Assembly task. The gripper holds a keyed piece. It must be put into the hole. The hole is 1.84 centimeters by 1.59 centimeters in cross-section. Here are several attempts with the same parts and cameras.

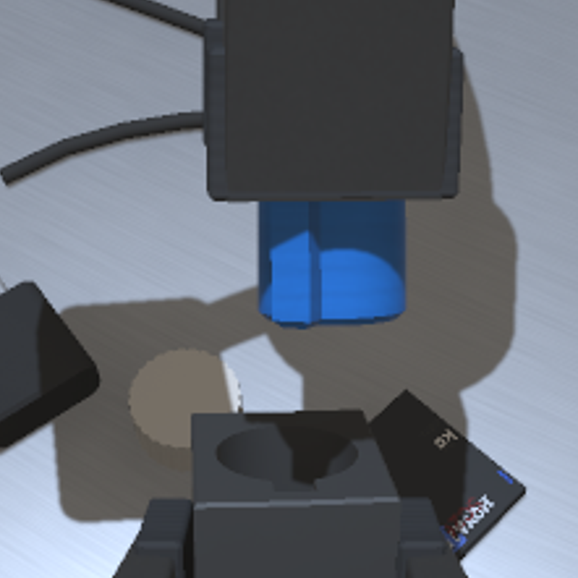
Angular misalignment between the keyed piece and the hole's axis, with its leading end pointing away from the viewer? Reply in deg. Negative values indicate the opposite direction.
-9.2
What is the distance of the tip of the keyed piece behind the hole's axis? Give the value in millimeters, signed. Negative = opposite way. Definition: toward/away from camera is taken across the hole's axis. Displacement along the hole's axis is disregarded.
-3.8
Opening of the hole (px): [286, 452]

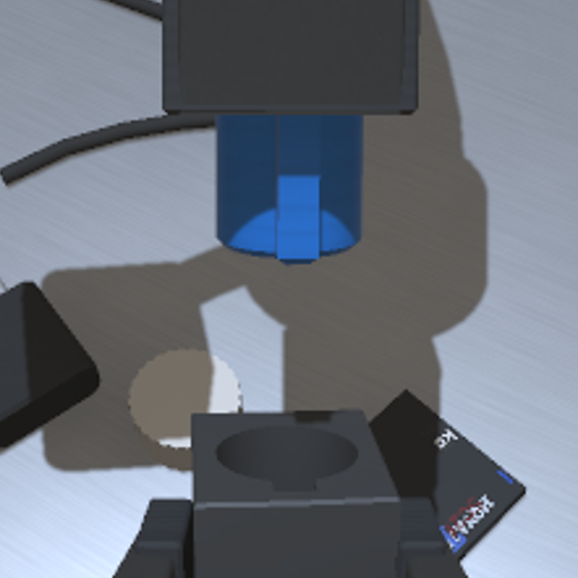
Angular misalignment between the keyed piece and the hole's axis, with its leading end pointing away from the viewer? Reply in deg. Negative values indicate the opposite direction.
0.0
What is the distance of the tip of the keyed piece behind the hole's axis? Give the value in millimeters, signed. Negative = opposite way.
0.0
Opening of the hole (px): [286, 452]

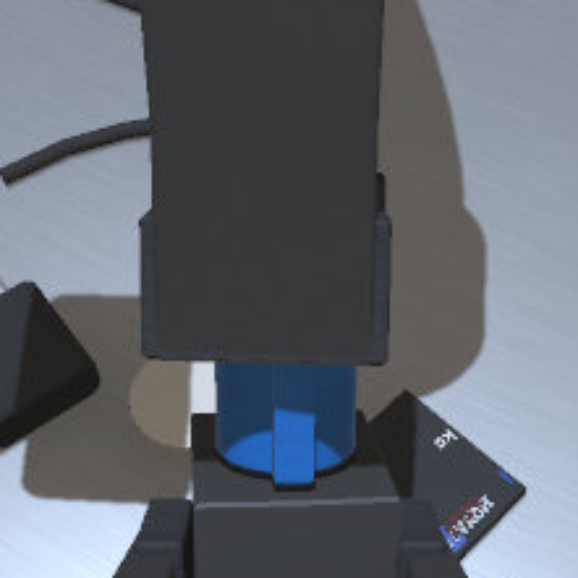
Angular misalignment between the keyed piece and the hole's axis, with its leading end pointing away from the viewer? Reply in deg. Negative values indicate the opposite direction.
0.2
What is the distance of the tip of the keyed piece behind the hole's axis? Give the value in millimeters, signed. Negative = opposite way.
0.0
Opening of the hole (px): [286, 452]
